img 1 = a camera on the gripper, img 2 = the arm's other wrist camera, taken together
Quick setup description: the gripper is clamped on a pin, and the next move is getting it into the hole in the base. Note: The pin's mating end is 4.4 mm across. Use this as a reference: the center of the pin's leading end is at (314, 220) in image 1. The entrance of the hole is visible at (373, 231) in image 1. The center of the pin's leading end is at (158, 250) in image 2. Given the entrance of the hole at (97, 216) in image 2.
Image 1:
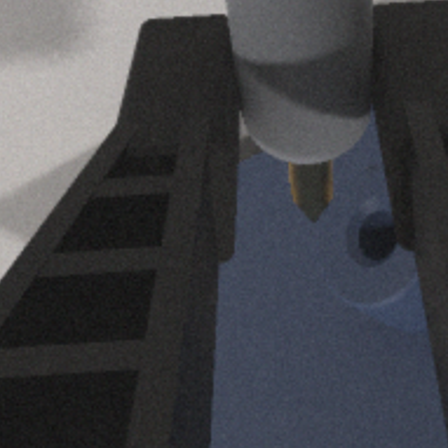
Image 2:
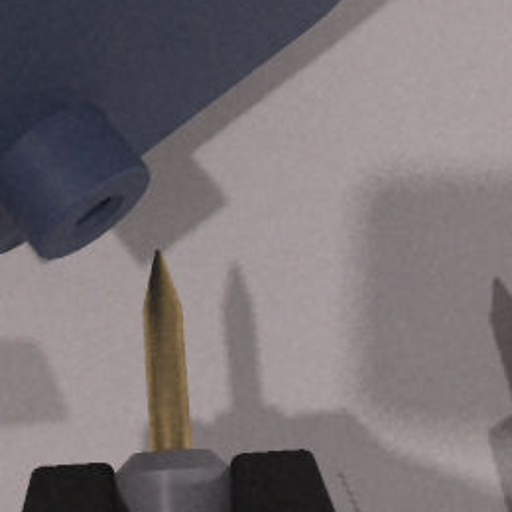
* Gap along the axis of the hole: 7.5 mm
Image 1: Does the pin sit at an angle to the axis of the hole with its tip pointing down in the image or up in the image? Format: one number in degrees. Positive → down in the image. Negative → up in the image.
22
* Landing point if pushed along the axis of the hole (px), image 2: (117, 200)
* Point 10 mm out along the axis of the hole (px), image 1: (322, 201)
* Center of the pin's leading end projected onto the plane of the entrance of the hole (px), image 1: (352, 242)
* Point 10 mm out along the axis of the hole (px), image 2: (151, 283)
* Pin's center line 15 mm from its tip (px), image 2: (167, 384)
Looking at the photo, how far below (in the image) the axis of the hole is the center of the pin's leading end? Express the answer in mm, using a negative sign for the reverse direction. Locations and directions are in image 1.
2.2
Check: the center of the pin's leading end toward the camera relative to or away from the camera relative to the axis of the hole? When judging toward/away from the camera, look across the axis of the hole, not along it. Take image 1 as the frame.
Away
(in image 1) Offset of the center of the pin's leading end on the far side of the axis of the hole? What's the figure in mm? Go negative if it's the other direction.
2.0
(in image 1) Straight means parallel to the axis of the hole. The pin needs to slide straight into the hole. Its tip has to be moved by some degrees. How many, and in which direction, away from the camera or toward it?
27 degrees, toward the camera.
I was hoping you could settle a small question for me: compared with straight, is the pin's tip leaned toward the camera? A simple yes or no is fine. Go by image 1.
No
